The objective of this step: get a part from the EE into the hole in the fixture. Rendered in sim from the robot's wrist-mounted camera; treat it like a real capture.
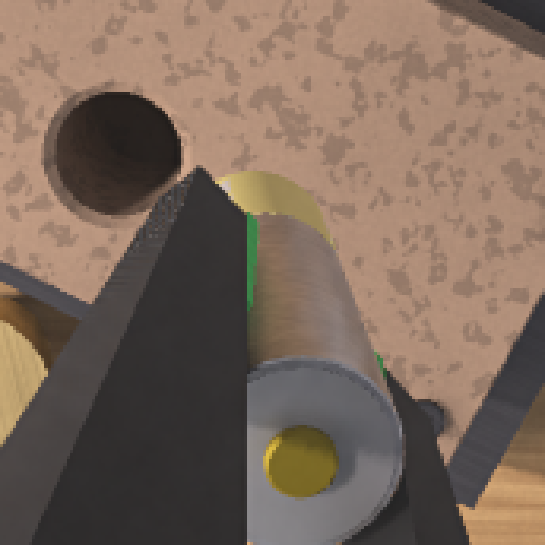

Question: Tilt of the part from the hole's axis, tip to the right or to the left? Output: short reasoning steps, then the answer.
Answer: Tip at (252, 243)
50 mm back along its center line: (300, 458)
If it were straight, that would be at (210, 425)
The difference has a component of 88.7 px to the right
At about 14.95 px/mm, that's 88.7 / 14.95 = 5.9 mm
Its rear end leans asin(5.9 / 50) = 7° that way, so its tip points to the left
So: left
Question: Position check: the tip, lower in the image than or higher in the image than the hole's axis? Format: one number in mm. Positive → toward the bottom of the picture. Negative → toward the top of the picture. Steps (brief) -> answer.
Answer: Tip at (252, 243), hole at (117, 156)
Gap along the axis ≈ 44.3 mm
Pushed straight in, it lands at (273, 152)
Its miss has a component of 4.7 px toward the top of the picture
Scale that way ≈ 8.34 px/mm
Offset = 4.7 / 8.34 = 0.6 mm
So: -0.6
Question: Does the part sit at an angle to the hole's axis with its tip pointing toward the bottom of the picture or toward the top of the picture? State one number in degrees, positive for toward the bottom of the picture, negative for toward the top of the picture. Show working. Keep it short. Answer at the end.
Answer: Tip at (252, 243)
50 mm back along its center line: (300, 458)
If it were straight, that would be at (210, 425)
The difference has a component of 33.6 px toward the bottom of the picture
At about 14.16 px/mm, that's 33.6 / 14.16 = 2.4 mm
Its rear end leans asin(2.4 / 50) = 3° that way, so its tip points toward the top of the picture
So: -3
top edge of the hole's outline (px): (115, 92)
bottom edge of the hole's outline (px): (118, 219)
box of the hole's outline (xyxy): [53, 93, 181, 219]
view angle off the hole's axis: 13°
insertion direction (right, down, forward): [0.03, -0.22, 0.97]
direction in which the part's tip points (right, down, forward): [-0.09, -0.27, 0.96]
